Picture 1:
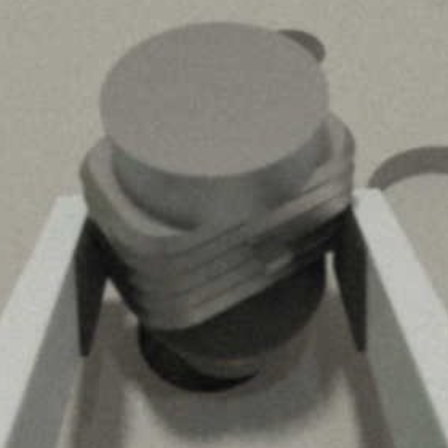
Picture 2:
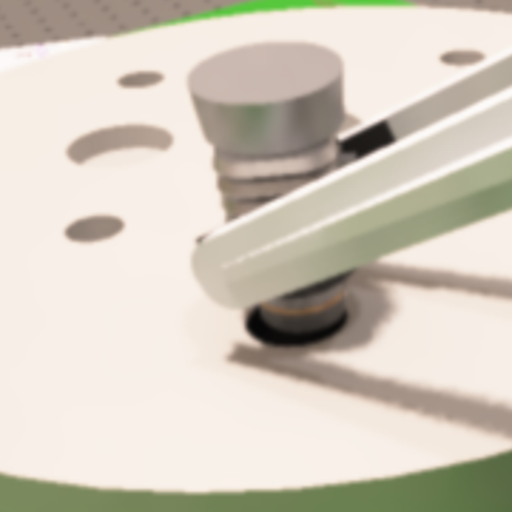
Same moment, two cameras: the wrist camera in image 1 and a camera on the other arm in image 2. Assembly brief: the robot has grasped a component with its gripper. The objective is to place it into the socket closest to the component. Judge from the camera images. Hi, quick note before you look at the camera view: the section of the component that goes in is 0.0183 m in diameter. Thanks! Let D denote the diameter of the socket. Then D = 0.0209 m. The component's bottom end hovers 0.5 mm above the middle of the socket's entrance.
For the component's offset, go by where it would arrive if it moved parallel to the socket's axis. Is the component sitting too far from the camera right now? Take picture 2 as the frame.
Yes
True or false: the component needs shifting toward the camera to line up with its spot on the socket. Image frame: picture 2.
True
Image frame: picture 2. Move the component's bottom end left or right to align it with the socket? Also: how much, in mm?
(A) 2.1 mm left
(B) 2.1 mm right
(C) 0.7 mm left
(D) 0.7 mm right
A
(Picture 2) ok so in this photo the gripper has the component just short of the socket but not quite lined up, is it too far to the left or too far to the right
too far to the right
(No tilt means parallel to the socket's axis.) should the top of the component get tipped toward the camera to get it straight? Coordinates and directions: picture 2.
no
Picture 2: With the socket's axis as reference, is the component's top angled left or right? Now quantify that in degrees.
1.6 degrees left
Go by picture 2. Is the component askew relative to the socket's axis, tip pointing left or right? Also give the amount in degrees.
1.6 degrees right
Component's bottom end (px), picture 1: (229,328)
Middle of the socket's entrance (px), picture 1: (206,330)
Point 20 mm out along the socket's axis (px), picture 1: (204,248)
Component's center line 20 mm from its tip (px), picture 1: (223,245)
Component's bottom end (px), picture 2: (305,309)
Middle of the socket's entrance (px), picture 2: (296,319)
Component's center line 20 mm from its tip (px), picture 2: (290,221)
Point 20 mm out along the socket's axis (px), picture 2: (283,230)
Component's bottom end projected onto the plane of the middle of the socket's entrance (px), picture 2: (305,311)
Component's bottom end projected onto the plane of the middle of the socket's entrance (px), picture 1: (229,330)
